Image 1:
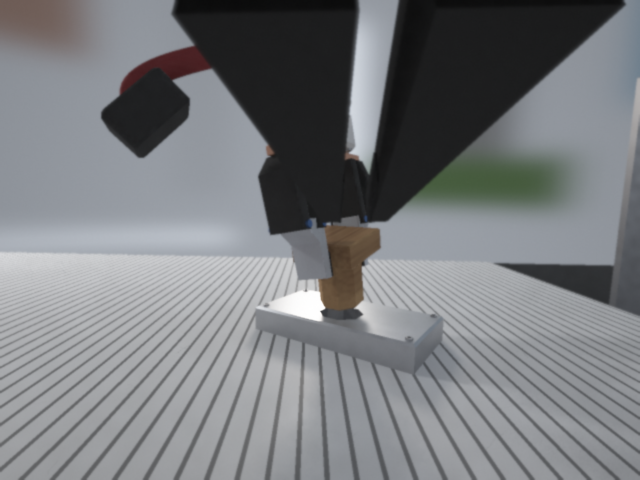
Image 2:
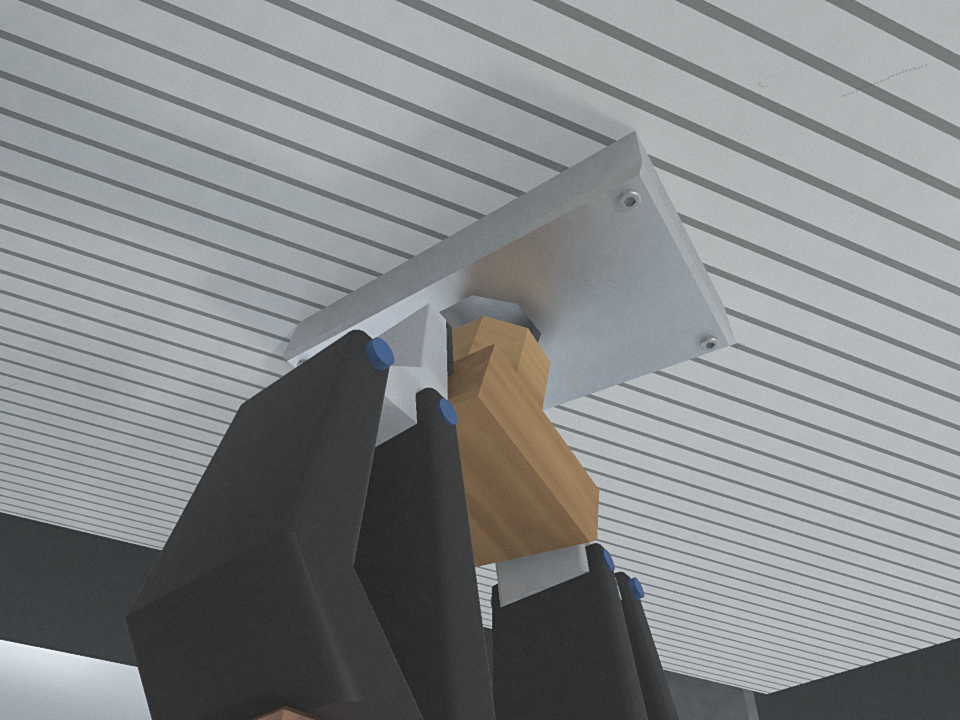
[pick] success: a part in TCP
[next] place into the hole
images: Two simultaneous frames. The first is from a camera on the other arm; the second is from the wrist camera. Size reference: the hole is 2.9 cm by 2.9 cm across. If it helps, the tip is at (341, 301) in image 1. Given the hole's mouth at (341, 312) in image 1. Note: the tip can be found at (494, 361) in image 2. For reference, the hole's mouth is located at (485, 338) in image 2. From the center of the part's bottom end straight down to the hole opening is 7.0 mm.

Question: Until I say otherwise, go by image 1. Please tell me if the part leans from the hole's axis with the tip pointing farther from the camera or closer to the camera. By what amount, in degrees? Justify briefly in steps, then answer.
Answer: If it were straight, the part would be seen about 74° from end-on
It's seen about 64° from end-on
Its back end leans 74 - 64 = 10° closer to the camera, so its tip points farther from the camera
Final answer: 10° farther
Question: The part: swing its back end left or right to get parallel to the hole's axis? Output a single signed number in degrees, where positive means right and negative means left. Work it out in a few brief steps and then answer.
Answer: Tip at (341, 301)
30 mm back along its center line: (338, 260)
If it were straight, that would be at (343, 258)
The difference has a component of 4.6 px left
At about 1.47 px/mm, that's 4.6 / 1.47 = 3.1 mm
Its back end leans asin(3.1 / 30) = 6° that way, so its tip points right
Final answer: 6
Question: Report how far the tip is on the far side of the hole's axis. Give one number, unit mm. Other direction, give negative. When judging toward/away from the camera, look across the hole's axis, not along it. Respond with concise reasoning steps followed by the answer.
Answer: Image 1: tip at (341, 301), hole at (341, 312)
Image 2: tip at (494, 361), hole at (485, 338)
Let g be the gap along the axis, d the offset away from image 1's camera, and s the offset to the right in image 1
s ≈ 0.2 mm
In image 1 it looks 7.8 mm out along the axis: 0.95 g + 0.31 d = 7.8
In image 2 it looks 3.4 mm across the axis (right is positive): 0.94 d - 0.35 s = 3.4
Solving: g = 7.0 mm, d = 3.7 mm
Final answer: 3.7
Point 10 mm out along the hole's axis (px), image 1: (341, 298)
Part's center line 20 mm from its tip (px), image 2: (480, 409)
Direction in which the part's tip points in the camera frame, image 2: [0.20, -0.58, 0.79]
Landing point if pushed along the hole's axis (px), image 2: (497, 344)
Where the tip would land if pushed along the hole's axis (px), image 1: (341, 311)
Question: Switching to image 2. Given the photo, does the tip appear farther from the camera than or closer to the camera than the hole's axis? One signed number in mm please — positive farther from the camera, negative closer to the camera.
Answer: 1.6
